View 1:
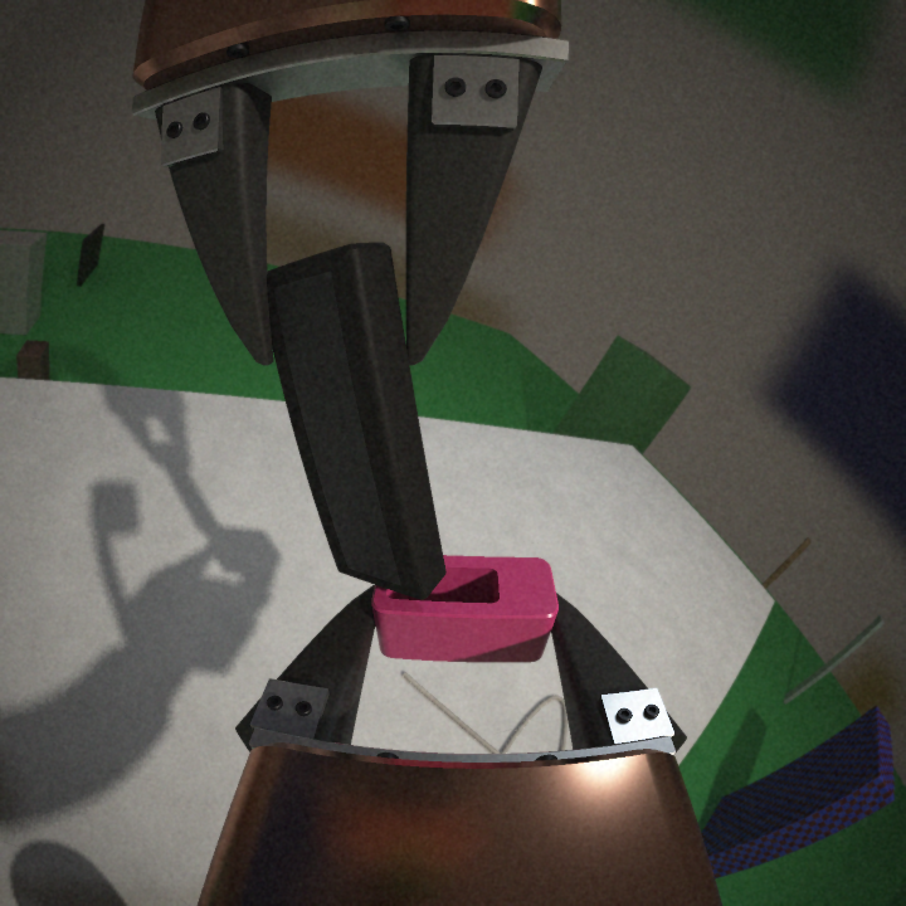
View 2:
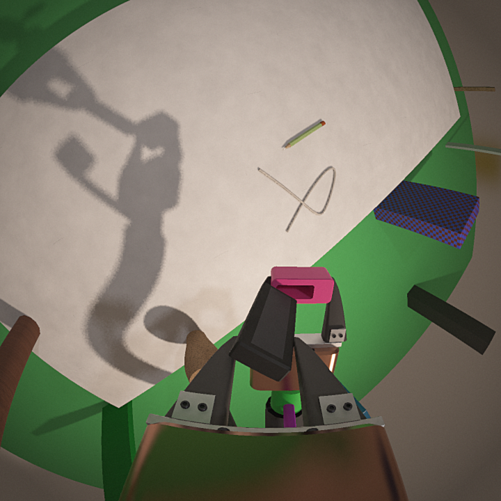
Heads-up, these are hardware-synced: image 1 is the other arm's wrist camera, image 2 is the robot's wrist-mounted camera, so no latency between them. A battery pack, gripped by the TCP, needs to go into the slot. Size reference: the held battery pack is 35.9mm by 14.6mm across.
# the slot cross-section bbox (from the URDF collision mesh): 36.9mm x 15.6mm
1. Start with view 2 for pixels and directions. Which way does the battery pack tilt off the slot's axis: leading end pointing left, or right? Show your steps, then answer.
Leading end at [277, 296]
50 mm back along its center line: [270, 324]
If it were straight, that would be at [281, 330]
The difference has a component of 9.1 px left
At about 1.34 px/mm, that's 9.1 / 1.34 = 6.8 mm
Its back end leans asin(6.8 / 50) = 8° that way, so its leading end points right
Answer: right
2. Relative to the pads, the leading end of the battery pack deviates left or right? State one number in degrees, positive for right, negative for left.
+10
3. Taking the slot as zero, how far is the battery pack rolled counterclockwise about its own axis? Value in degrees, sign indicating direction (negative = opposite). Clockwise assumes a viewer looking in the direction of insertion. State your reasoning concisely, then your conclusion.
Across its leading end, its midline runs from [262, 288] to [292, 305]
Matched to the slot, that would run from [260, 295] to [295, 298]
So it's rolled about 27° clockwise
Answer: -27
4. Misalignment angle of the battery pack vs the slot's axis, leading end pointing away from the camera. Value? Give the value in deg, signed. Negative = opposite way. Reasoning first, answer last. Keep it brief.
Leading end at [277, 296]
50 mm back along its center line: [270, 324]
If it were straight, that would be at [281, 330]
The difference has a component of 7.5 px towards the camera
At about 1.03 px/mm, that's 7.5 / 1.03 = 7.3 mm
Its back end leans asin(7.3 / 50) = 8° that way, so its leading end points away from the camera
Answer: +8
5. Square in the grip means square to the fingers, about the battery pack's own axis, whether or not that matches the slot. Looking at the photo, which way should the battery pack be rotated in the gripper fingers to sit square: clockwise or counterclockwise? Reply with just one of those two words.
counterclockwise
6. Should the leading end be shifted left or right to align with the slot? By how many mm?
right, 17.1 mm
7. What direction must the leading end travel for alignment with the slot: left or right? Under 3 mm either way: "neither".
right
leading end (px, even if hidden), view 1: [390, 574]
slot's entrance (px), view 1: [443, 583]
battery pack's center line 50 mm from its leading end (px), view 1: [353, 430]
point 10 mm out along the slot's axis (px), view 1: [443, 563]
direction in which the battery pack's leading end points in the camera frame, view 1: [0.13, 0.91, 0.40]
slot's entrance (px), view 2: [295, 292]
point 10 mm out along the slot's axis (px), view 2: [296, 297]
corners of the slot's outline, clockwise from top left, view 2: [276, 284], [314, 285], [312, 299], [275, 299]
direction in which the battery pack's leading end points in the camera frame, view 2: [0.21, -0.22, 0.95]
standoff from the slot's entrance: 5.2 mm
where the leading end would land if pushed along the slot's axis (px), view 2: [277, 293]
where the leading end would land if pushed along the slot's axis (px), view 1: [391, 585]
